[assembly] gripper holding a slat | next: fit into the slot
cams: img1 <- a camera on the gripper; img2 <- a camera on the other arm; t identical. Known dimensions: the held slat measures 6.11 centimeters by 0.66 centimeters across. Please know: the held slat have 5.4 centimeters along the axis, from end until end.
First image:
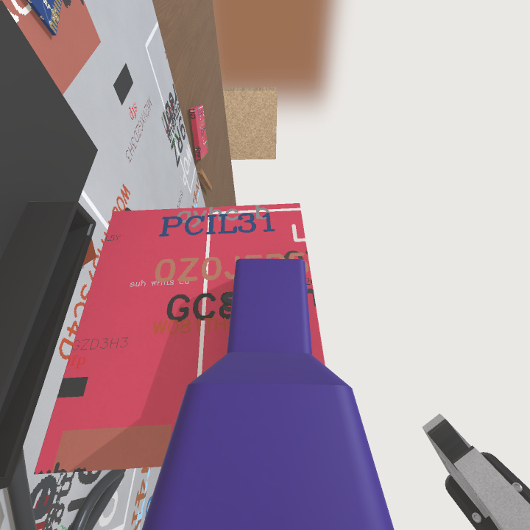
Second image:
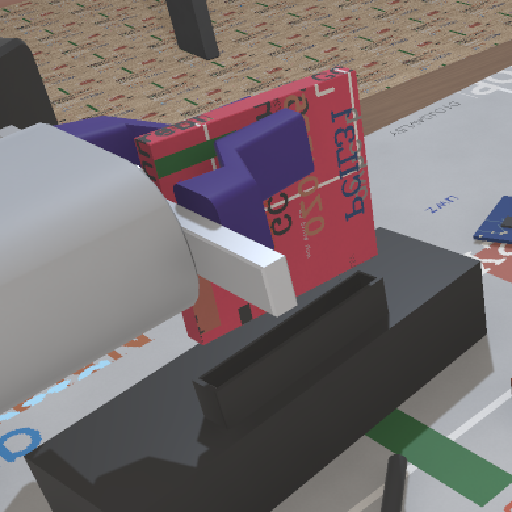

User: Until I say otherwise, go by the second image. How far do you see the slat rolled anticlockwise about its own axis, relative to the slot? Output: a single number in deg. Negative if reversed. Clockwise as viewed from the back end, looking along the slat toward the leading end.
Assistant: -4

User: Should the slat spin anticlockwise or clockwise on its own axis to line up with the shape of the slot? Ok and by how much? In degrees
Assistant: 4° anticlockwise

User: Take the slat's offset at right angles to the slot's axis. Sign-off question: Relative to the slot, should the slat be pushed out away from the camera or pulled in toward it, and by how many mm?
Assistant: In toward the camera, 0.8 mm

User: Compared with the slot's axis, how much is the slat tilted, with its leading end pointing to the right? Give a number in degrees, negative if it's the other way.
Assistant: -3

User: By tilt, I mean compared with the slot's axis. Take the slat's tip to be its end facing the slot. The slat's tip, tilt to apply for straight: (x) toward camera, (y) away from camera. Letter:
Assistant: y

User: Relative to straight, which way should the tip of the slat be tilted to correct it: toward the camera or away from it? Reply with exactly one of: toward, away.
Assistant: away
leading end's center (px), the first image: [89, 316]
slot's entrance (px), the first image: [47, 321]
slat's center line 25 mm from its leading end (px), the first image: [194, 311]
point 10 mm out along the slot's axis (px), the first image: [89, 321]
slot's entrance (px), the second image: [292, 324]
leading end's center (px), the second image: [288, 293]
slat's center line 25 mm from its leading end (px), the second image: [272, 210]
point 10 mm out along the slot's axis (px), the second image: [285, 295]
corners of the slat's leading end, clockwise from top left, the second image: [188, 337], [362, 248], [377, 255], [202, 346]
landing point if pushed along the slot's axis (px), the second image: [295, 322]
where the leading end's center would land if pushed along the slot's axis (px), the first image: [49, 316]
